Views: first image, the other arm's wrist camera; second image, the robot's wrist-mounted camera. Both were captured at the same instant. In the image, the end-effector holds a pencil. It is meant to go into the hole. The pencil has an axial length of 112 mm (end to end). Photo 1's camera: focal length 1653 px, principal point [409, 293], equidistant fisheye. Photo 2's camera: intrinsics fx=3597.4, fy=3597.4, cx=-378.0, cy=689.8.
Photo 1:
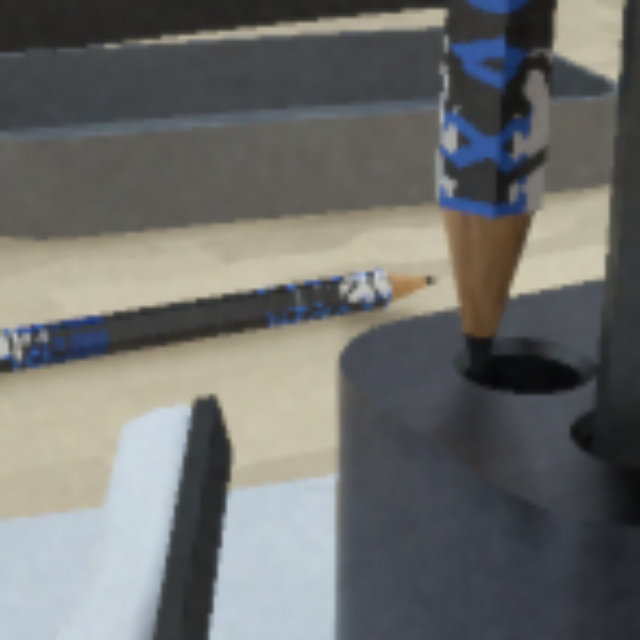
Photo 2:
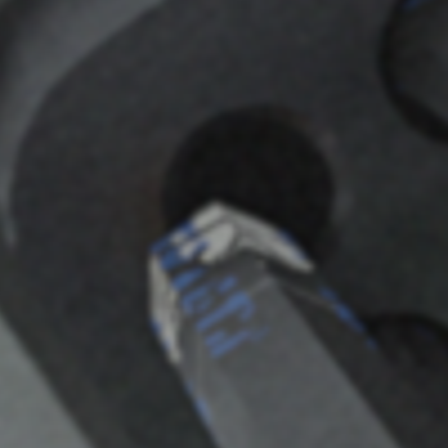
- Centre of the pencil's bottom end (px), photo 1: [477, 372]
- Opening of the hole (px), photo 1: [524, 365]
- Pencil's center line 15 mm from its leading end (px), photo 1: [490, 166]
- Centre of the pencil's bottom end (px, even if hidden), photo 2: [192, 239]
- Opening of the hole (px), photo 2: [257, 199]
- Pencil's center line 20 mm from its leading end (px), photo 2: [239, 309]
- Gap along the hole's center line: 0 mm
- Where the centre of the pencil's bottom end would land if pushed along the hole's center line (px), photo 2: [192, 239]
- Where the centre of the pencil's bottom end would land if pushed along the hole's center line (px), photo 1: [477, 374]

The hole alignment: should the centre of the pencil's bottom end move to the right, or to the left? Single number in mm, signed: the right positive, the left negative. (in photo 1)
+3

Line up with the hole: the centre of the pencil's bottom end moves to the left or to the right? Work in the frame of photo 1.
Right

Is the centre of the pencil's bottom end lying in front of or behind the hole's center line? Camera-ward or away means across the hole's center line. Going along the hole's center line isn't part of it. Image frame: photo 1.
In front

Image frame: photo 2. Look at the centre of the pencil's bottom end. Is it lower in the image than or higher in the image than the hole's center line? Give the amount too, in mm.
Lower, 2 mm

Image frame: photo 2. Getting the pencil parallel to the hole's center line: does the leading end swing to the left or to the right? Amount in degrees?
Right, 1°
